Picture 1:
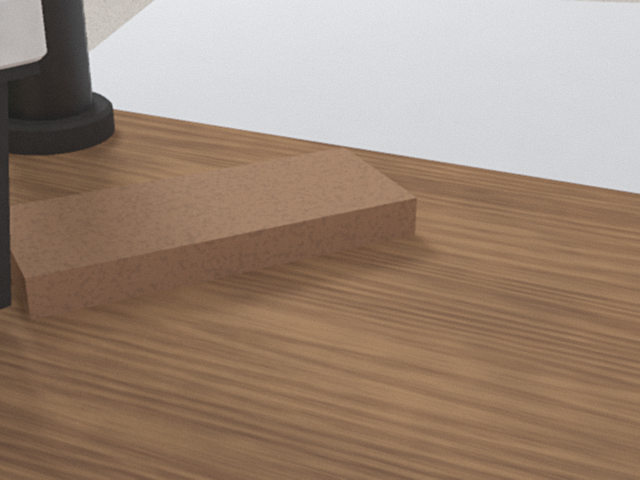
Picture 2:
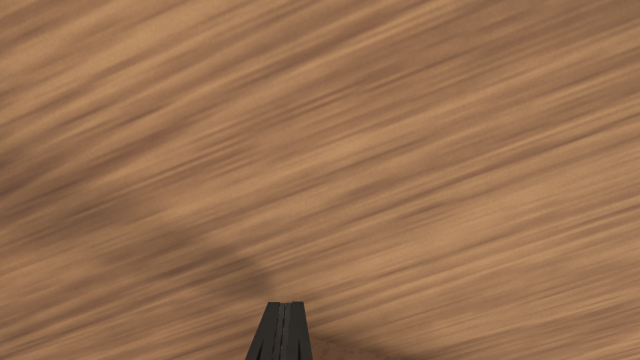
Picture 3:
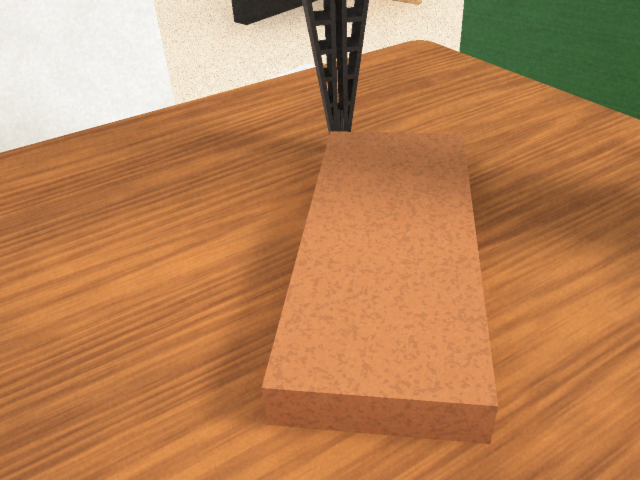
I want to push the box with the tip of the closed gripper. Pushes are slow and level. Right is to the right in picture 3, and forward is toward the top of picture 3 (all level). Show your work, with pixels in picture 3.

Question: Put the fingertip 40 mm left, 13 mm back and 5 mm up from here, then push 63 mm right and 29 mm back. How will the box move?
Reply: Center of mass: (388, 244)
Path: (280, 142) to (376, 159)
Looking along the push, its line passes 78 mm left of the center of mass.
Pushing on the left turns it clockwise.
Answer: It slides, and turns clockwise by about 15° (seen from above).
